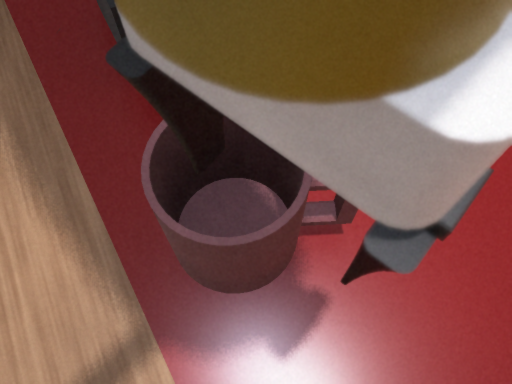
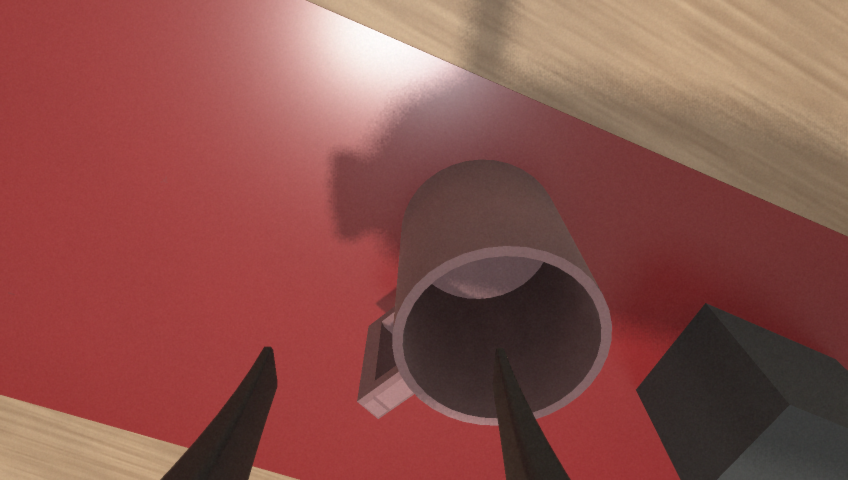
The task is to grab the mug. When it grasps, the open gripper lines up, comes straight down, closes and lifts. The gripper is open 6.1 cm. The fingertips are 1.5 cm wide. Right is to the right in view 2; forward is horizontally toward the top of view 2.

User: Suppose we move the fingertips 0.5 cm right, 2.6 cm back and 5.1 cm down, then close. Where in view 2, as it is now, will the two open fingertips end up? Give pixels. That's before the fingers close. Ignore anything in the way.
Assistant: [327, 333] and [486, 334]

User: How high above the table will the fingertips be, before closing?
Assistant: 6.2 cm

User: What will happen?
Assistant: It's held firmly, and lifts cleanly.

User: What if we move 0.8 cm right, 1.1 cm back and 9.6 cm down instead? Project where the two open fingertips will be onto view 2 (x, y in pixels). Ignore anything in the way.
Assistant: [348, 246] and [486, 247]

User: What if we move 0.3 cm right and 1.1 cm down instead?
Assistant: [293, 341] and [498, 342]
